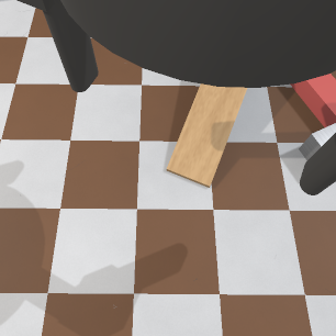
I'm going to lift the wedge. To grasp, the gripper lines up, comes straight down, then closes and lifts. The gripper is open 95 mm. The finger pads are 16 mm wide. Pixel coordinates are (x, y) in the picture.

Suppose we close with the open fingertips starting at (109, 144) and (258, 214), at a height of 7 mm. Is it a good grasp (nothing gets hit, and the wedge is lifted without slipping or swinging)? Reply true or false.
false
